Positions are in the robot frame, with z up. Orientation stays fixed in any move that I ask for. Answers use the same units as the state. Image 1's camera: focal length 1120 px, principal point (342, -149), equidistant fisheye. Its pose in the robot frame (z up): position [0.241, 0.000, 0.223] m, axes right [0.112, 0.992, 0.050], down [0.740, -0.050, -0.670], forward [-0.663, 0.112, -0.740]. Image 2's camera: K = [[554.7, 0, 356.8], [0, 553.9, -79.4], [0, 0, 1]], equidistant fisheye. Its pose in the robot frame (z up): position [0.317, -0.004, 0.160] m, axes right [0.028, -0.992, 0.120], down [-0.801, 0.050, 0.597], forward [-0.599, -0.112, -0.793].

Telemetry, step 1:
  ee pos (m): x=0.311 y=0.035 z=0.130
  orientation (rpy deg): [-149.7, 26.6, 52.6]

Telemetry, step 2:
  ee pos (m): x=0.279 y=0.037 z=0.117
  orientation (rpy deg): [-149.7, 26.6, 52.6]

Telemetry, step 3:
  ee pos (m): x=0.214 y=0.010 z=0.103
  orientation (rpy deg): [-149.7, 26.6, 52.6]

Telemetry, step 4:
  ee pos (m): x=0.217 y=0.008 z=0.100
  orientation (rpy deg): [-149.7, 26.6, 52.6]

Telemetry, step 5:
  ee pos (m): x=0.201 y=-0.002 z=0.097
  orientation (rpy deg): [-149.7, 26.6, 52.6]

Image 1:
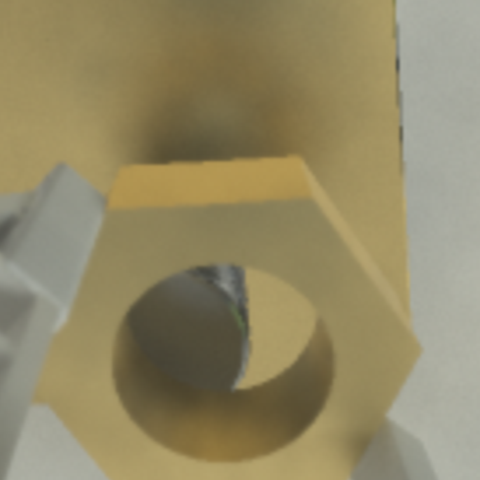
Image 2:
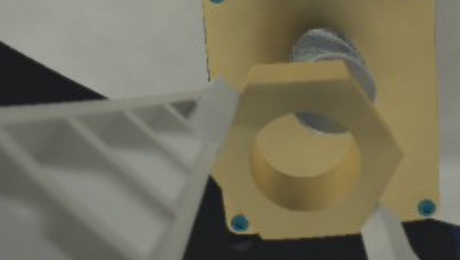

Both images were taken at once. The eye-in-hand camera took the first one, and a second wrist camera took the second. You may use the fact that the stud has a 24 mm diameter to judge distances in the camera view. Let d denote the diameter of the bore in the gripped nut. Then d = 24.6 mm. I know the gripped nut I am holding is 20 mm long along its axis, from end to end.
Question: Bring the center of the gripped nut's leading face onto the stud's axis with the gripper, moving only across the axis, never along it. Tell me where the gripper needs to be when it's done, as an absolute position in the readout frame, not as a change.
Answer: x=0.207 y=-0.011 z=0.092
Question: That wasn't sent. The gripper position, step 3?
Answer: x=0.214 y=0.010 z=0.103
